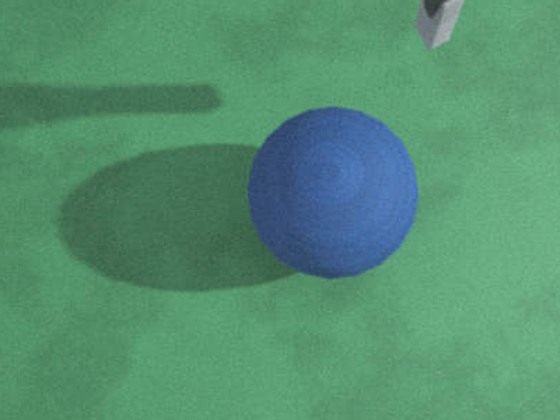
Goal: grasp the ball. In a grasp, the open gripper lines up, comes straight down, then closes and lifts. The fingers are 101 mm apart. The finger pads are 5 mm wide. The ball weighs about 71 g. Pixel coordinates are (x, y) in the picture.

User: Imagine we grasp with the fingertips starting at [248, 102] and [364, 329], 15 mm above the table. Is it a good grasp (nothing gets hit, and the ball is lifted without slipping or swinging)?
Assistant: Yes.
